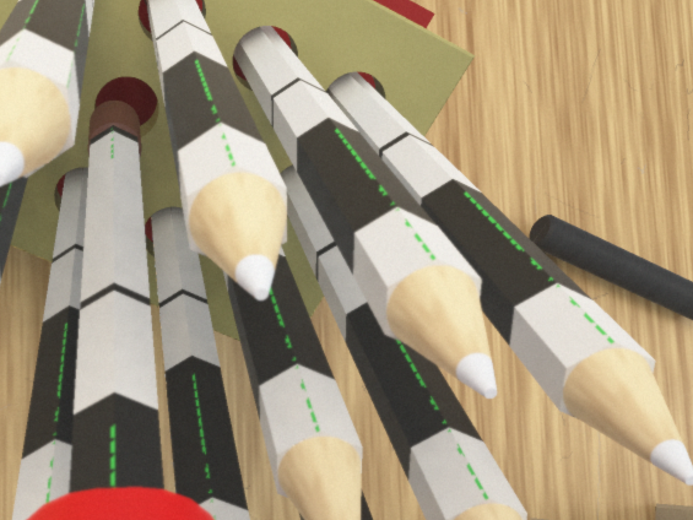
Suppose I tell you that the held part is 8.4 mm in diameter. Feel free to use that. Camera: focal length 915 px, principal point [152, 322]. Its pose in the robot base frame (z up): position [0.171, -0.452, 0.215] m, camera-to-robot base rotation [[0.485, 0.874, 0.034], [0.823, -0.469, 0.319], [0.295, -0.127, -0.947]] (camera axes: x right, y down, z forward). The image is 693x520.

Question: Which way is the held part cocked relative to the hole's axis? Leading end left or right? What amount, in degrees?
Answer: 0 deg

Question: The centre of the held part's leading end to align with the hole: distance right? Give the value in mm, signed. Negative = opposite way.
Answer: 2.1

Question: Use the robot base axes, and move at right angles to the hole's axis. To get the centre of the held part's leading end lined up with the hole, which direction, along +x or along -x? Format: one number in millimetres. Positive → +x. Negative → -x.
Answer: -0.3

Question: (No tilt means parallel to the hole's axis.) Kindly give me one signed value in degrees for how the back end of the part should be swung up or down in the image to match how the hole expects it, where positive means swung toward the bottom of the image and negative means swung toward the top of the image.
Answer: -2°

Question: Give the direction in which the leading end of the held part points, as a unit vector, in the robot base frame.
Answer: [-0.43, 0.48, -0.77]

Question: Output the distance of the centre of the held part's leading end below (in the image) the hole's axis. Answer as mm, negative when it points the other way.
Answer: 1.7

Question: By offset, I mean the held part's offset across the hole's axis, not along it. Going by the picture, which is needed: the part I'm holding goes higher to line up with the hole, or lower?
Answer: higher

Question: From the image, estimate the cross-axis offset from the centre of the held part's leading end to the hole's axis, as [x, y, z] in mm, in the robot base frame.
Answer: [-0.3, 2.2, 1.5]

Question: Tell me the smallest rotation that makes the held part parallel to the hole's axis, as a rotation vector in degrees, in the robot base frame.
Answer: [-1, -2, -1]
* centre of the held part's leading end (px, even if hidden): [114, 123]
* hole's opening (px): [126, 109]
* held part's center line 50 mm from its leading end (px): [115, 252]
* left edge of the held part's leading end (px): [95, 123]
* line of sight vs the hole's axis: 15 deg
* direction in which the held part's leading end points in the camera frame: [-0.04, -0.50, 0.86]

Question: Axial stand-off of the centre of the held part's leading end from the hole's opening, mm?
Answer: Can't tell exactly when looking along the axis: probably 0 to 15 mm. A look from the side would help.
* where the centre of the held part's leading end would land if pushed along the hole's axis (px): [114, 118]
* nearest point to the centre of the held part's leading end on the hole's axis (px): [126, 113]
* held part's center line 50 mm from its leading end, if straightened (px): [113, 237]
